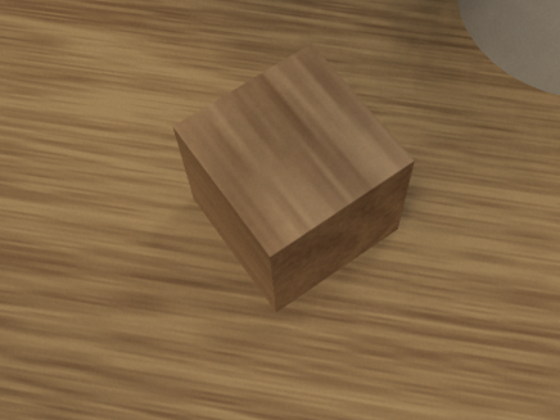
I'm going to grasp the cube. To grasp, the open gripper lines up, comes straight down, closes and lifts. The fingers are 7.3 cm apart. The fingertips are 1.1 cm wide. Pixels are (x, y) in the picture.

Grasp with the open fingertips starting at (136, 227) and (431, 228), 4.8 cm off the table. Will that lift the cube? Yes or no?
No
